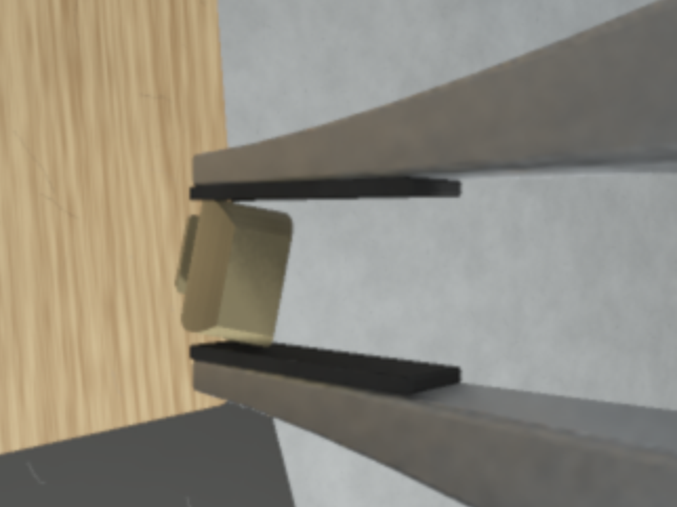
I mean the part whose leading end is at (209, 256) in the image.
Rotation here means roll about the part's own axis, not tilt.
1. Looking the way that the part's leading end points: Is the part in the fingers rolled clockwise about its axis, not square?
Yes

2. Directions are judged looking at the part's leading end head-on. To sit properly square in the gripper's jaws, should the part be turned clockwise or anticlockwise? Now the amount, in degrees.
11° clockwise

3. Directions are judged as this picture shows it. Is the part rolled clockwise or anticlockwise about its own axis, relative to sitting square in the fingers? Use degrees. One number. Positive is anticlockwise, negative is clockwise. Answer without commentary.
-11

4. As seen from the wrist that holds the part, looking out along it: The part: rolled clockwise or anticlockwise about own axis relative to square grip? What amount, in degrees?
11° clockwise
